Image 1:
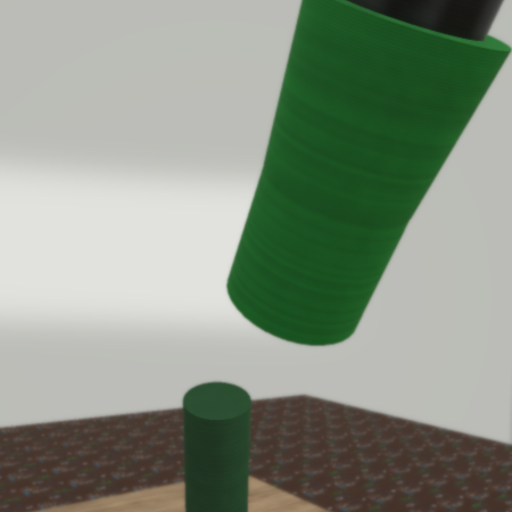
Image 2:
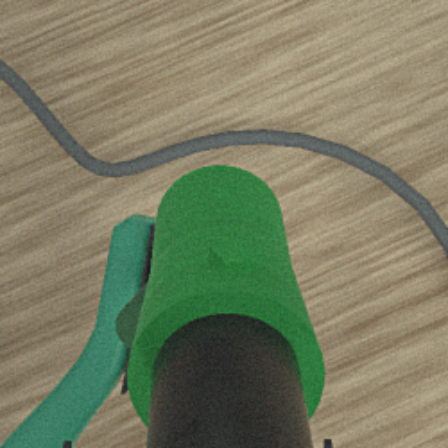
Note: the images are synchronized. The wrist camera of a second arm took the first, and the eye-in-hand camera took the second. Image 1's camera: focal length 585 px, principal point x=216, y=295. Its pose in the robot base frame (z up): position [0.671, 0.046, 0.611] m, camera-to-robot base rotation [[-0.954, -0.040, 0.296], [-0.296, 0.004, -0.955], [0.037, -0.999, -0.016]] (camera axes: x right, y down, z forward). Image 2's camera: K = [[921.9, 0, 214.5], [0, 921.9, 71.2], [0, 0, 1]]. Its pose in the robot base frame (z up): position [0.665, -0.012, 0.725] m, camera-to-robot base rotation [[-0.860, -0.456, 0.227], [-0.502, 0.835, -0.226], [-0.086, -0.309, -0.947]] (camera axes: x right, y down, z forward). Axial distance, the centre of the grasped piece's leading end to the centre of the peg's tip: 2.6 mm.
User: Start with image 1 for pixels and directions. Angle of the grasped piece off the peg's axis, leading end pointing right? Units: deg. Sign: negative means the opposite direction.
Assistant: -15
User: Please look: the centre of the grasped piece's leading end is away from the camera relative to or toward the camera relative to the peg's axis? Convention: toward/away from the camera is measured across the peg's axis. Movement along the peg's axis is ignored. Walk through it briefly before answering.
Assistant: Image 1: leading end at x=291, y=302, peg at x=217, y=399
Image 2: leading end at x=219, y=222, peg at x=138, y=327
Let g be the gap along the axis, d the offset away from image 1's camera, and s the offset to the right in image 1
s ≈ 7.4 mm
In image 1 it looks 11.4 mm out along the axis: 0.84 g + 0.55 d - 0.04 s = 11.4
In image 2 it looks -16.1 mm out along the axis: 0.42 g - 0.83 d - 0.38 s = -16.1
Solving: g = 2.6 mm, d = 17.3 mm
Answer: away
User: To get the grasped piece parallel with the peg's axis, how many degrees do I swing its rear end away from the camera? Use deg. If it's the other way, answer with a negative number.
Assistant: 11
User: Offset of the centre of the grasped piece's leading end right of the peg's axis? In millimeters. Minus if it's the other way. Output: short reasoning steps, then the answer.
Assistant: Leading end at x=291, y=302, peg at x=217, y=399
Gap along the axis ≈ 2.6 mm
Pushed straight on, it lands at x=290, y=321
Its miss has a component of 69.3 px right
Scale that way ≈ 9.43 px/mm
Offset = 69.3 / 9.43 = 7.3 mm
Answer: 7.3
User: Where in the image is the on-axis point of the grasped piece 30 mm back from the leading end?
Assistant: x=397, y=37
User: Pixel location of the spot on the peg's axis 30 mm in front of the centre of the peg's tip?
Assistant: x=218, y=50
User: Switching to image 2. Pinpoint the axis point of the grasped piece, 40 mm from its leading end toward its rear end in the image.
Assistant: x=228, y=436
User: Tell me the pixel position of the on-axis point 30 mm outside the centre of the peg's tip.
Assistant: x=55, y=426
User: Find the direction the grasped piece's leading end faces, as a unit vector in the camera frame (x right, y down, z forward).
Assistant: [-0.02, -0.30, 0.95]
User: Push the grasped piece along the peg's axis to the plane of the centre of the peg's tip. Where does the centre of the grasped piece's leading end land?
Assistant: x=223, y=218
